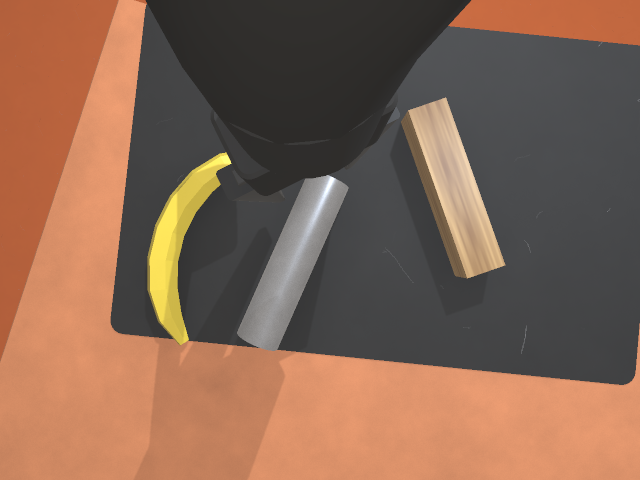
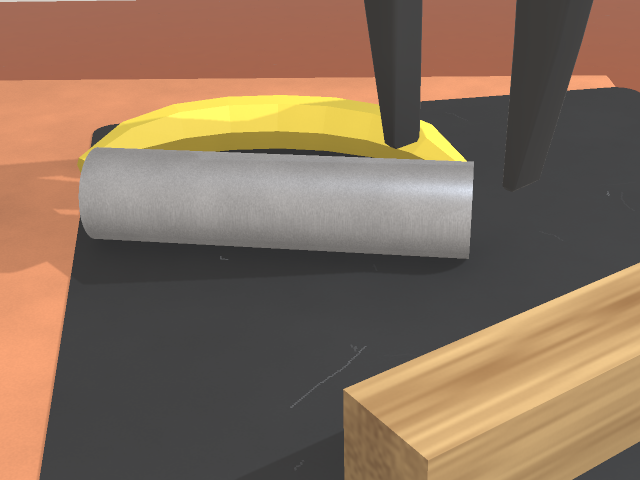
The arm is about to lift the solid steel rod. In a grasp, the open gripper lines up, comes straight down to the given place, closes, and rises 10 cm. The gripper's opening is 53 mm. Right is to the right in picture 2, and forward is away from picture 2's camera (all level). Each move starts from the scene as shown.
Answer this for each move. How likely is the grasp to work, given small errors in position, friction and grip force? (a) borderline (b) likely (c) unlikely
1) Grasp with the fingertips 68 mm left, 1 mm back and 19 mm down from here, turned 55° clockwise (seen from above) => b
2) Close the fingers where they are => c
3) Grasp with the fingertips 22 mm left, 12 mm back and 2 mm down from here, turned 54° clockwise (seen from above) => c
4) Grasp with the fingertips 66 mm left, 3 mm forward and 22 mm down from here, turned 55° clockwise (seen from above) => b
